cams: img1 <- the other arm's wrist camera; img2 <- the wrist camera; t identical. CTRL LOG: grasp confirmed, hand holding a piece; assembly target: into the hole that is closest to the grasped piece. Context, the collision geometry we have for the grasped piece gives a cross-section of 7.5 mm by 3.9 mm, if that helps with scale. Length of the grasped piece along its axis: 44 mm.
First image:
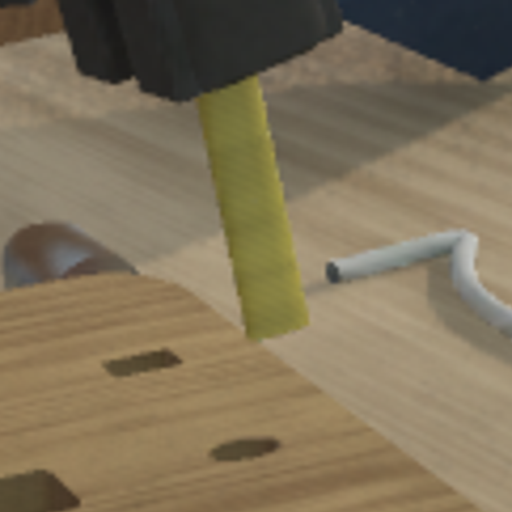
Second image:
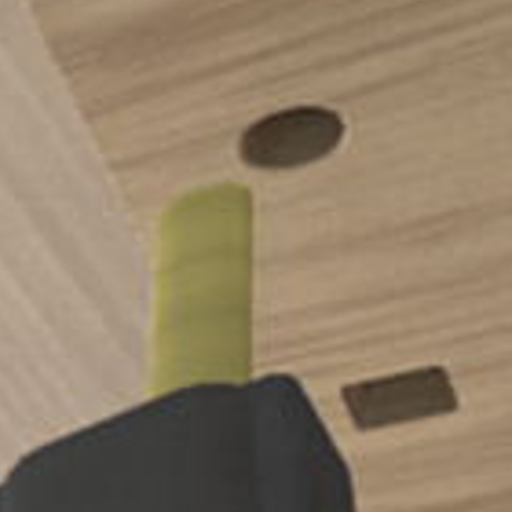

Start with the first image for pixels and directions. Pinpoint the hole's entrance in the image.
(241, 447)

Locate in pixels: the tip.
(279, 332)

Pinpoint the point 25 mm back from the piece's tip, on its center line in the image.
(231, 110)

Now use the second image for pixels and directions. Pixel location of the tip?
(204, 206)

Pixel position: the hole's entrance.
(292, 139)

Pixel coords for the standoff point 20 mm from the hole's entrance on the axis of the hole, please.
(243, 273)

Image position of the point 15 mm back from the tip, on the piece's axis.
(199, 362)

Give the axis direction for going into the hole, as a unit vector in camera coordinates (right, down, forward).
[0.27, -0.63, 0.73]

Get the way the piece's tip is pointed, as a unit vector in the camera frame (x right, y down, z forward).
[0.07, -0.80, 0.60]

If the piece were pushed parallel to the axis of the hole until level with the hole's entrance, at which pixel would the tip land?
(244, 109)

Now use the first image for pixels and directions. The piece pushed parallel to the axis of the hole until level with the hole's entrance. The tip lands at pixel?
(278, 456)

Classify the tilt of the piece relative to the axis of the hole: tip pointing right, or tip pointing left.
Right

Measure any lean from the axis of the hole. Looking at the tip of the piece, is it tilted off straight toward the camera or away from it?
Toward

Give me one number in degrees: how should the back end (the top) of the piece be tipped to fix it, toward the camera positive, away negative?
+12.2°

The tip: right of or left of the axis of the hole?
Right

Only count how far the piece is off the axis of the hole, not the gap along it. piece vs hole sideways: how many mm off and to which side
4 mm, right

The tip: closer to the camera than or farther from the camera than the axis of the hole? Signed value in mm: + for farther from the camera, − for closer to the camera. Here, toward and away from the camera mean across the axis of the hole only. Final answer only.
-2

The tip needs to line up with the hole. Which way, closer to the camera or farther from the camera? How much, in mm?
Farther, 2 mm

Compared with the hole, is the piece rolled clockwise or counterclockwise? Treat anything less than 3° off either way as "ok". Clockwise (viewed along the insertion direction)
ok

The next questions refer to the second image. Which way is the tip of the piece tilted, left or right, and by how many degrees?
Left, 14.2 degrees

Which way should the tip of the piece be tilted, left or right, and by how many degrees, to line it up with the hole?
Right, 14.2 degrees
